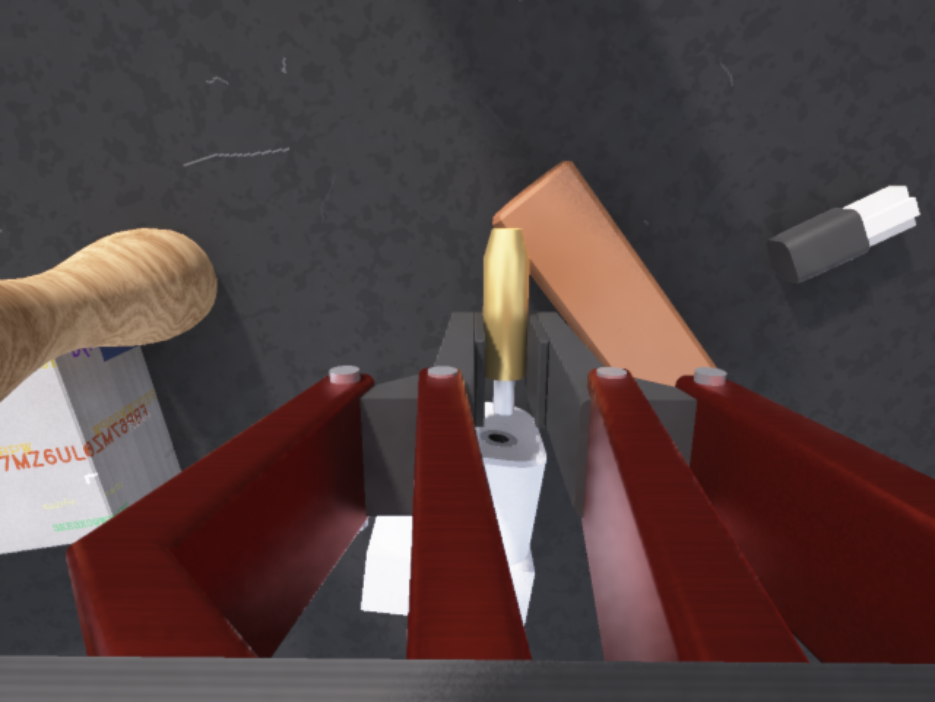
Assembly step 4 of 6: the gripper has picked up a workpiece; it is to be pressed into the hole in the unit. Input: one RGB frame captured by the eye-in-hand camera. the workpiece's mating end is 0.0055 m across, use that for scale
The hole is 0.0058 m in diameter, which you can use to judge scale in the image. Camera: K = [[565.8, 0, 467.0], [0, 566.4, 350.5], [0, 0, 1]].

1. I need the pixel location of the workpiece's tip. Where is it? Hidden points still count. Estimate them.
(503, 413)
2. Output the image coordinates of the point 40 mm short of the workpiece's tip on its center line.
(506, 261)
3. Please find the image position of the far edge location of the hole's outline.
(499, 434)
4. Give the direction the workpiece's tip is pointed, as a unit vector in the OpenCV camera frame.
[0.00, 0.96, 0.27]
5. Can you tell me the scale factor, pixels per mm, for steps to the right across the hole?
3.7
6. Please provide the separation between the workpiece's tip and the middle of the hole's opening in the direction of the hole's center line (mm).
8.2 mm
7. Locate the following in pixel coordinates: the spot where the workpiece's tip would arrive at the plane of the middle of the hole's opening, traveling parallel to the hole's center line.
(498, 441)
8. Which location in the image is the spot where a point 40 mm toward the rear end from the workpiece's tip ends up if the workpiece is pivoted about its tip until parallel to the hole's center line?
(528, 263)
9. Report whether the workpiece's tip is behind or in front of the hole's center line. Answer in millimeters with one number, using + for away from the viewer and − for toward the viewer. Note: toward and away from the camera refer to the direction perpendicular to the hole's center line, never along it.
-2.2
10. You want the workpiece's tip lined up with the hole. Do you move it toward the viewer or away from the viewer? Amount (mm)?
Away, 2.2 mm
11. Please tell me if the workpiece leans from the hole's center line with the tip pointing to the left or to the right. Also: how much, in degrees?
Right, 8°
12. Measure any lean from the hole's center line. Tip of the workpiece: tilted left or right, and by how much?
Right by 8°
